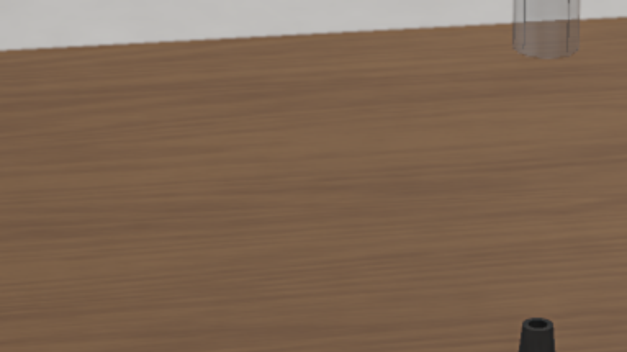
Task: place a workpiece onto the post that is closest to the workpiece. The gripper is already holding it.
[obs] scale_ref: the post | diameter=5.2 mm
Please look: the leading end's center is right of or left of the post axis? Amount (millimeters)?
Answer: 0 mm
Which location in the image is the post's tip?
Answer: x=537, y=324
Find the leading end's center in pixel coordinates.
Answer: x=545, y=49
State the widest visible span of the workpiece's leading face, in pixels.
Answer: 66 px
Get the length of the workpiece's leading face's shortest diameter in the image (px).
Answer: 21 px
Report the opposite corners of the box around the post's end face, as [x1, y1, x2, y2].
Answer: [522, 317, 553, 330]
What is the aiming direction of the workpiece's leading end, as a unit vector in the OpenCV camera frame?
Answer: [-0.05, 0.91, 0.41]
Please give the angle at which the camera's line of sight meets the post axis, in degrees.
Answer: 65°
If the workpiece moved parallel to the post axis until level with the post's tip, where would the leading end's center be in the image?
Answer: x=536, y=324
